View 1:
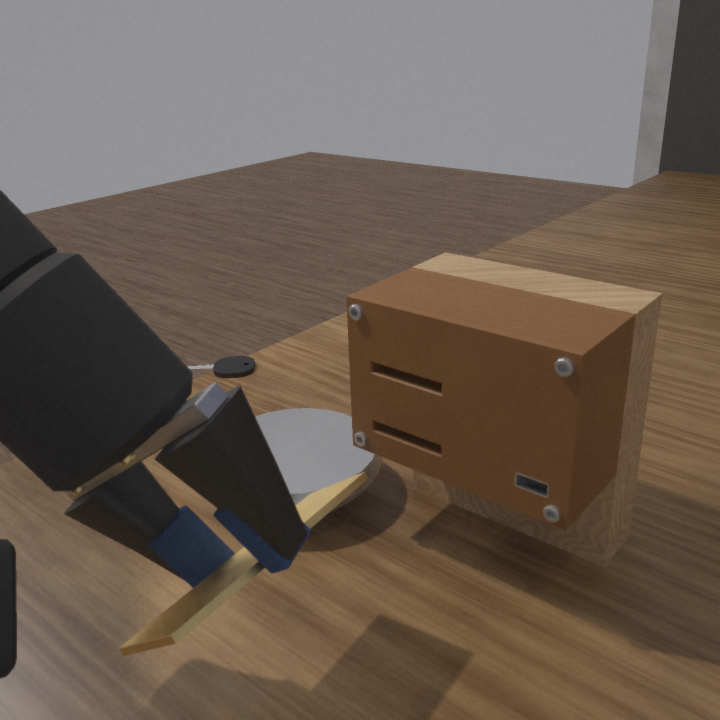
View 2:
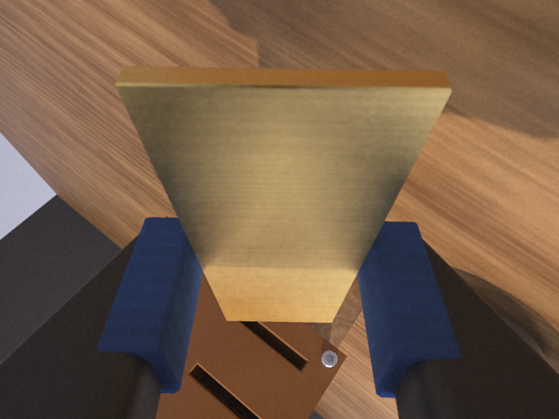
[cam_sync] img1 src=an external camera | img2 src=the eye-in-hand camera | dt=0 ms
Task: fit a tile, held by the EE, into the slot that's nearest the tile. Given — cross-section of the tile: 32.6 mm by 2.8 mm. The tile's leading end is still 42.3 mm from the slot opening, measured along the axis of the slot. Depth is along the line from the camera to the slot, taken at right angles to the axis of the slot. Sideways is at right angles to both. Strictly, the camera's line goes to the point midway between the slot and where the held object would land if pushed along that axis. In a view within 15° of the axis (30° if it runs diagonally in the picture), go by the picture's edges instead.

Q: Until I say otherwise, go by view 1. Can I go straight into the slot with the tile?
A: No. Swing the tile's back end 4° up in the image and 4° away from the camera, pivoting on its tip. Twist it 36° clockwise, as seen from its back end. Then guide it straight in.
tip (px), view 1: (338, 486)
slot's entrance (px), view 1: (405, 438)
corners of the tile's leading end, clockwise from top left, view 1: (310, 493), (365, 471), (369, 478), (313, 499)
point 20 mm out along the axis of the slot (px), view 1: (375, 459)
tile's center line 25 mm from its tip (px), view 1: (296, 520)
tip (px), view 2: (279, 317)
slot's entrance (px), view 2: (270, 338)
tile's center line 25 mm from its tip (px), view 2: (279, 292)
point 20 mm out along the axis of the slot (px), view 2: (273, 330)
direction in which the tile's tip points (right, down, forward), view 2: [0.00, 0.50, 0.87]
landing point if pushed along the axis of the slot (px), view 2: (271, 337)
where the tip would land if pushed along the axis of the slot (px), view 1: (405, 439)
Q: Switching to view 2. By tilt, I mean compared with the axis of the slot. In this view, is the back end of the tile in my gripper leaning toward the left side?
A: Yes
